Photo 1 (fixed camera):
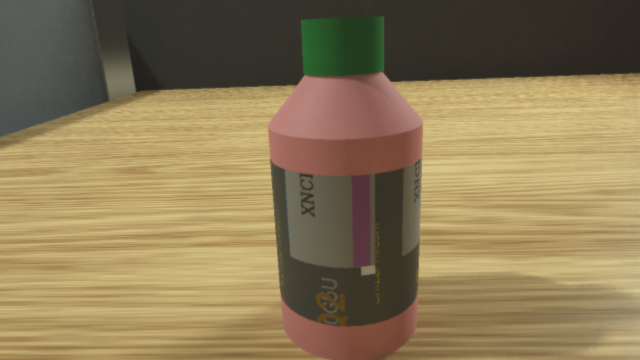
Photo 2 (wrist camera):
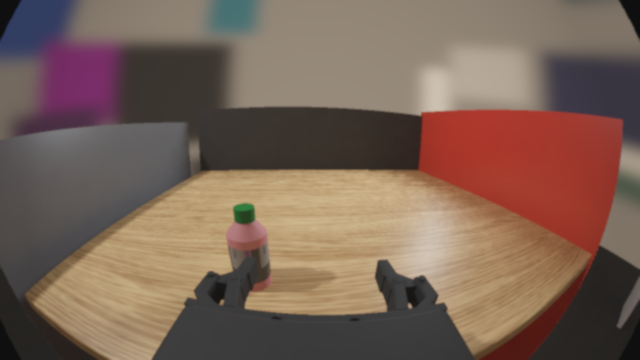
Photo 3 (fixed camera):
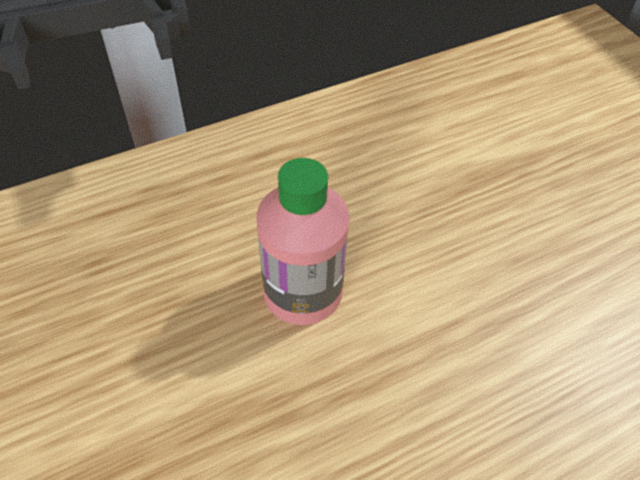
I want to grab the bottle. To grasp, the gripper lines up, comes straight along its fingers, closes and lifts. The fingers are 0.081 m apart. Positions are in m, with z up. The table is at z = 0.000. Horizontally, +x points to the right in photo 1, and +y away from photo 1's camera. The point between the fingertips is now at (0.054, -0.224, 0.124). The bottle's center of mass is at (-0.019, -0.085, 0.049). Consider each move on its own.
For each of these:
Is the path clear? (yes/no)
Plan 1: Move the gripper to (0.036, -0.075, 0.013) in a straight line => no
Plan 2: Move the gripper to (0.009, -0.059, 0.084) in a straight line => no
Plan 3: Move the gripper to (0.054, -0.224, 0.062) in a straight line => yes
